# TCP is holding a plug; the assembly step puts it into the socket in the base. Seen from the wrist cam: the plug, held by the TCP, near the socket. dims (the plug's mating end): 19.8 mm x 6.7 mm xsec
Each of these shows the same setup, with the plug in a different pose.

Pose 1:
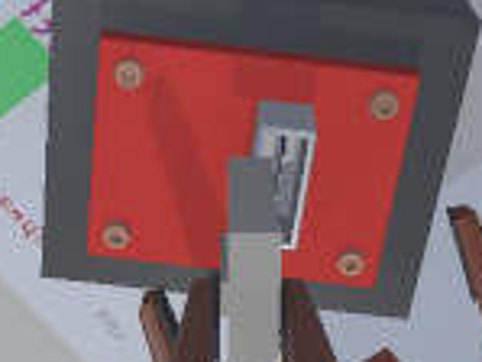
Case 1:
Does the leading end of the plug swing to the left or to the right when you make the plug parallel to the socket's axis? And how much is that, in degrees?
Right, 1.8°

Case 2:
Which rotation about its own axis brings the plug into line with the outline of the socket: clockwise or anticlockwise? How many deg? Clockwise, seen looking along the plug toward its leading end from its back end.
Clockwise, 6.7°

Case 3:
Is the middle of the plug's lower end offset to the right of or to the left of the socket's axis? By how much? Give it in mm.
Left, 5.0 mm

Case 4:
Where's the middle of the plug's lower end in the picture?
[248, 211]

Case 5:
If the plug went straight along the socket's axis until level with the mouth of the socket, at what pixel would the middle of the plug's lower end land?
[249, 187]

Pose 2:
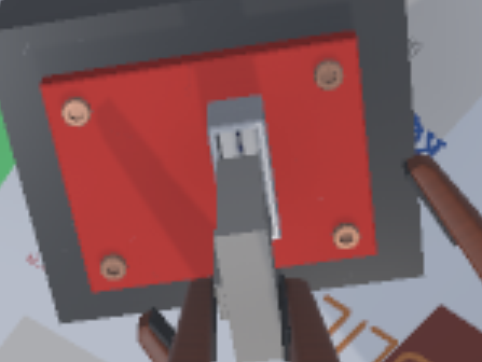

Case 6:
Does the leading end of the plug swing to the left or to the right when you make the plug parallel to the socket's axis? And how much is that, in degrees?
Right, 0.2°

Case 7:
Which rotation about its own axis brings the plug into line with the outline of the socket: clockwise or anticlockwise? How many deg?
0.0°

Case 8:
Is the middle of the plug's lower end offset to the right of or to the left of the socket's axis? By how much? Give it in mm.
0.0 mm

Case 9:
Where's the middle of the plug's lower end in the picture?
[246, 211]

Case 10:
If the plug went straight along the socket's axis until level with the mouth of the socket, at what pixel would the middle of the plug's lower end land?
[245, 186]

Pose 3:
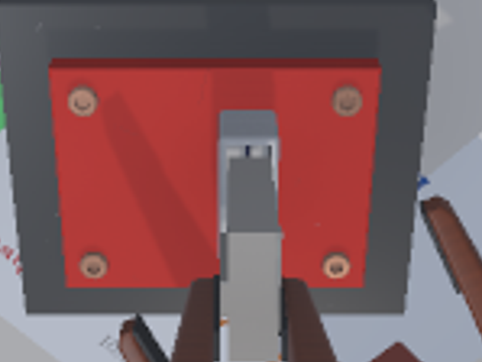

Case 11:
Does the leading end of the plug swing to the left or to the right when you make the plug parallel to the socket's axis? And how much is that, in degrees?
0.0°

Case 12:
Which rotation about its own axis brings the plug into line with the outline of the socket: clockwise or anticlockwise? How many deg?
0.0°

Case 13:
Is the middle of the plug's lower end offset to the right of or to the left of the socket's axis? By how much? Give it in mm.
0.0 mm

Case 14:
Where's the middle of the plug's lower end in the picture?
[248, 211]

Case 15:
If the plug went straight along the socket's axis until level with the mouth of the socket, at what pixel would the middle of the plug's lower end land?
[248, 202]

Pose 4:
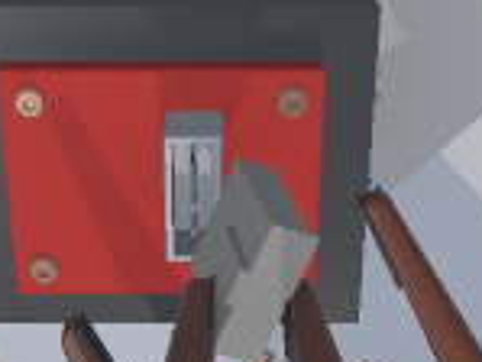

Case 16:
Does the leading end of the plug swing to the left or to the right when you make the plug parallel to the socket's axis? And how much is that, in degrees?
Right, 9.1°

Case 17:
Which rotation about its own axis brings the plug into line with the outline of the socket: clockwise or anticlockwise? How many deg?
Anticlockwise, 23.2°

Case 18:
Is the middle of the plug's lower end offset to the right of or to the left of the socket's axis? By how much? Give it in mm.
Right, 6.3 mm

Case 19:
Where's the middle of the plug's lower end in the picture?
[232, 216]

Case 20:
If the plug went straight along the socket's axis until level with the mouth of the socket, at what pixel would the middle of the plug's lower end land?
[231, 206]

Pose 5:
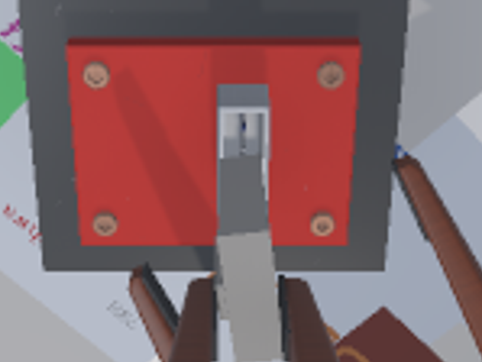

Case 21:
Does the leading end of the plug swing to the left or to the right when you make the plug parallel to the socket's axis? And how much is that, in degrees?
Right, 0.2°

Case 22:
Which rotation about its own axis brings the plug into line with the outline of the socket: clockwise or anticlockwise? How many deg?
Clockwise, 7.3°

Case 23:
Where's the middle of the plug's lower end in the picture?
[246, 211]

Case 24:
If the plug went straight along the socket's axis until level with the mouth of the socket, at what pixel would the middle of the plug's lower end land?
[242, 144]

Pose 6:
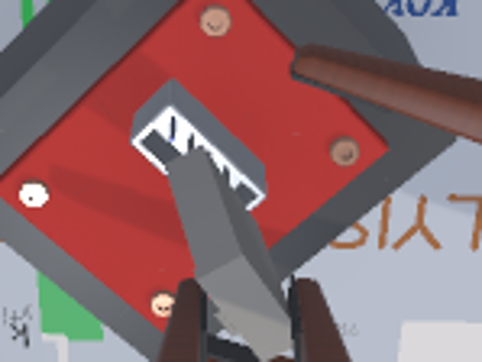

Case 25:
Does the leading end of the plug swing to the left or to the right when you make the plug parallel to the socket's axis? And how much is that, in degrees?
Right, 13.0°

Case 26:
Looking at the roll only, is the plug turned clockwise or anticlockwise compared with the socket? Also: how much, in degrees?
Clockwise, 15.4°

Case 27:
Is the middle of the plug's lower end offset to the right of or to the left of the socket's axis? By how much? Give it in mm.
Right, 2.1 mm

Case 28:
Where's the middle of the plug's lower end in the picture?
[211, 194]

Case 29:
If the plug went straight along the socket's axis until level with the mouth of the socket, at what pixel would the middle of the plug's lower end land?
[212, 181]

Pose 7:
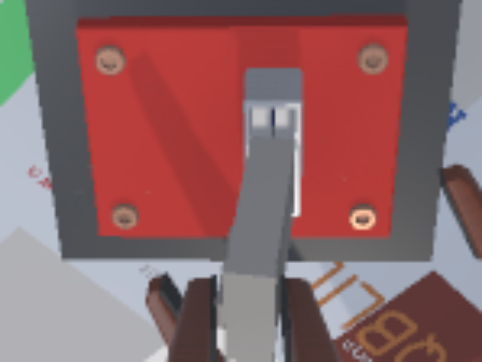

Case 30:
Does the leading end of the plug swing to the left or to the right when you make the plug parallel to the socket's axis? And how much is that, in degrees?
Left, 6.6°

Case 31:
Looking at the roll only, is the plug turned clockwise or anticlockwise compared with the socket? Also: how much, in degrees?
Clockwise, 1.5°

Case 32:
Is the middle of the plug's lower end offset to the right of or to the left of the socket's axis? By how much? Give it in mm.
Left, 0.1 mm

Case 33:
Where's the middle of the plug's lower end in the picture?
[272, 181]

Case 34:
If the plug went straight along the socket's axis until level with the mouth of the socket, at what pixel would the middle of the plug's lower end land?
[272, 144]
